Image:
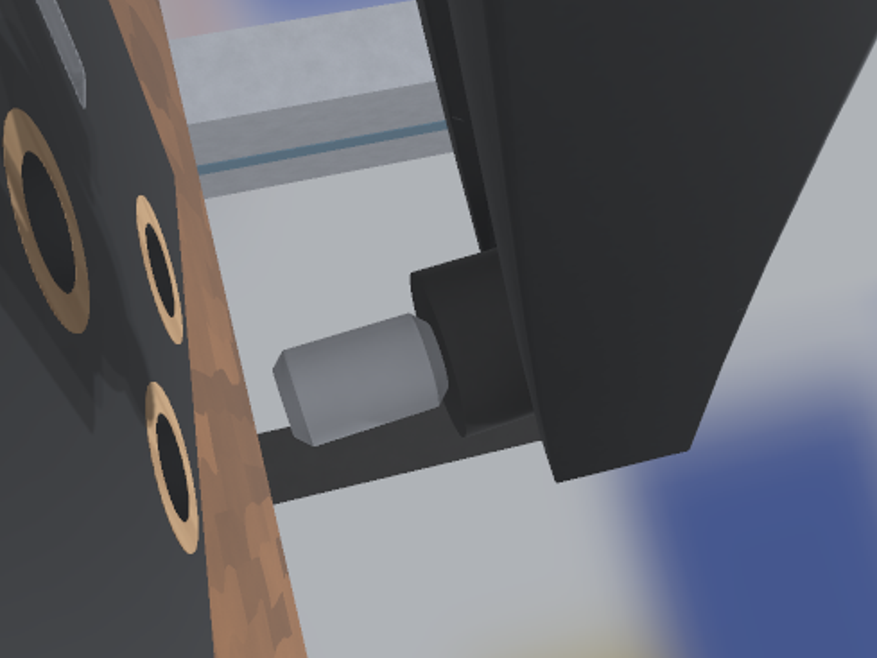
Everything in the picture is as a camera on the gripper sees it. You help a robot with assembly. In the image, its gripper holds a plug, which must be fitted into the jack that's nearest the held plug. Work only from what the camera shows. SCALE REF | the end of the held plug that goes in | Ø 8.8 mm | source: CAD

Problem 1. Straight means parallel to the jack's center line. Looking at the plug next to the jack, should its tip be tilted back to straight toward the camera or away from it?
Its tip should be tilted back away from the camera.
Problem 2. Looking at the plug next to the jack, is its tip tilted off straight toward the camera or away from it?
Its tip is tilted off toward the camera.
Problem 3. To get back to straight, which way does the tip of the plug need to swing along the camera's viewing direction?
Away from the camera
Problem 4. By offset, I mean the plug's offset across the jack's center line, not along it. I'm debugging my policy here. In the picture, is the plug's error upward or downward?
Upward
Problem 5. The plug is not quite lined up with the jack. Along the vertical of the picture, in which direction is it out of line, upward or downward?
Upward
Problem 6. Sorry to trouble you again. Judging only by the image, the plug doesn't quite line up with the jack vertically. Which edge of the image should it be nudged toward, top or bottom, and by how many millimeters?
Bottom, 3.3 mm
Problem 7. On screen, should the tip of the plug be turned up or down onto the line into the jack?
up
